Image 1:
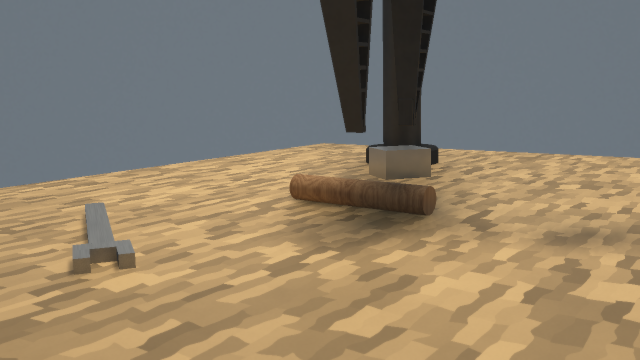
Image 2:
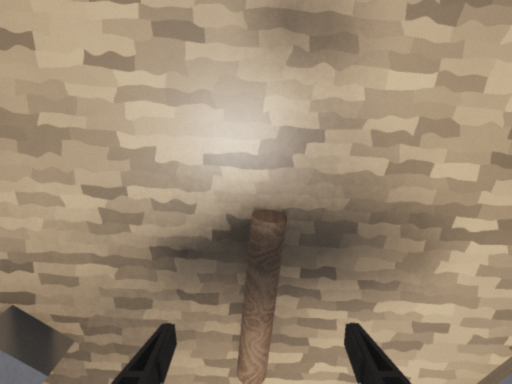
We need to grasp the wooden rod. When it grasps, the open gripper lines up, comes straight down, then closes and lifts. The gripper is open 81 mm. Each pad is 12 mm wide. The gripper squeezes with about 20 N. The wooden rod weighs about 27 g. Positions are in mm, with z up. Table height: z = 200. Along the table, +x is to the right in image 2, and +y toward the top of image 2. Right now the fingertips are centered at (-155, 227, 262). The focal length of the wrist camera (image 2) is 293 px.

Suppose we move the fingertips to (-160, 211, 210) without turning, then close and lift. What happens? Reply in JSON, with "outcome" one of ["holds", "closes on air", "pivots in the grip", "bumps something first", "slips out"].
{"outcome": "holds"}

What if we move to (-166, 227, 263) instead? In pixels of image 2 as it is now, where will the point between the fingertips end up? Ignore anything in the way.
(237, 334)

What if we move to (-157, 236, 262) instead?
(255, 319)

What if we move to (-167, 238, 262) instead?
(235, 315)

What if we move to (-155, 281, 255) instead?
(260, 225)
